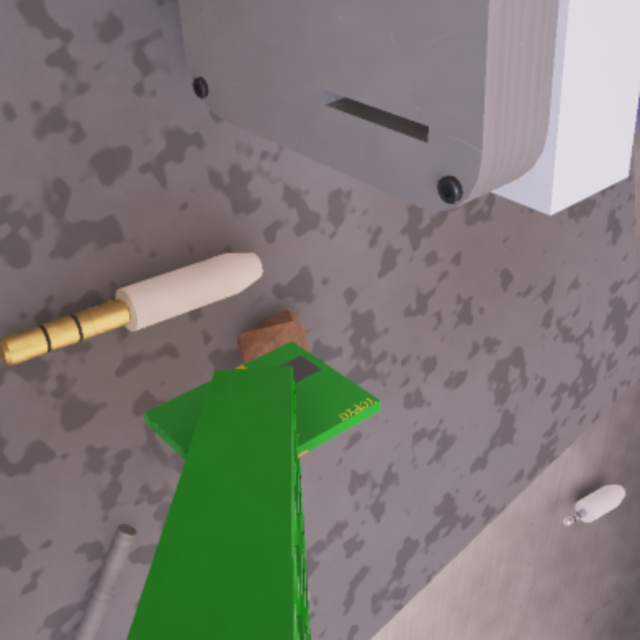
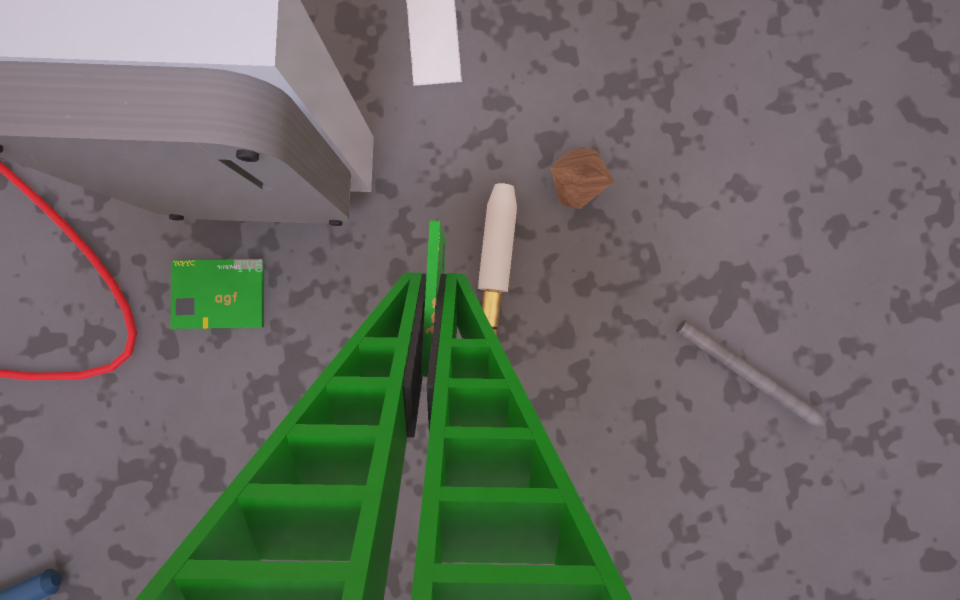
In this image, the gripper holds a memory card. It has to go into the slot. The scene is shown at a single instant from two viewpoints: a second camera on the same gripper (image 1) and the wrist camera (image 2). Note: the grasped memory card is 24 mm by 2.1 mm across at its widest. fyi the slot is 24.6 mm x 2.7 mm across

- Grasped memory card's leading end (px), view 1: [334, 373]
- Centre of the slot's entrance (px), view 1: [372, 114]
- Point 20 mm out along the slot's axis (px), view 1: [272, 151]
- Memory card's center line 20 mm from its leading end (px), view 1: [243, 421]
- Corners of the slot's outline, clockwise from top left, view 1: [323, 89], [428, 126], [428, 143], [323, 104]
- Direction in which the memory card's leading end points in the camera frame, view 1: [0.79, -0.35, 0.51]
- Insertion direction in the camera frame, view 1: [0.79, -0.36, 0.50]
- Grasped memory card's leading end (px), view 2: [438, 231]
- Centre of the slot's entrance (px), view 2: [247, 176]
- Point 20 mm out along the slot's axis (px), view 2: [242, 262]
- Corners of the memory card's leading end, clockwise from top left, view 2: [429, 220], [440, 220], [446, 240], [438, 240]
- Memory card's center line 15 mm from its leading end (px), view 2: [435, 297]
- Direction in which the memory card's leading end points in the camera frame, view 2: [0.05, -1.00, 0.06]
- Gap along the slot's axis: 11.6 mm
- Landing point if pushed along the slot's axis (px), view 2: [440, 181]
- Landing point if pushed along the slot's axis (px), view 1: [383, 347]

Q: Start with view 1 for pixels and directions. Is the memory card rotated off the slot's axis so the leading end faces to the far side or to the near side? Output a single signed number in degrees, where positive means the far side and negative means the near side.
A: +1

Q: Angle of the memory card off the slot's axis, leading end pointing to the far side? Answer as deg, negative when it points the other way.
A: +1

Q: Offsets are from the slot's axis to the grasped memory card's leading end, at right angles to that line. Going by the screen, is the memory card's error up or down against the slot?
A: The error is down on the screen.

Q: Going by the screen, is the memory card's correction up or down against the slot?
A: The correction is up on the screen.

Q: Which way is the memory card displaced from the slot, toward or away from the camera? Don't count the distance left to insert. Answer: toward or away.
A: away

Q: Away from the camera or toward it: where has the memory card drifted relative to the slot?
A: Away from it

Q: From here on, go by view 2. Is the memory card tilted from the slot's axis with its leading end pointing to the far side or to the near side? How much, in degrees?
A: 0°
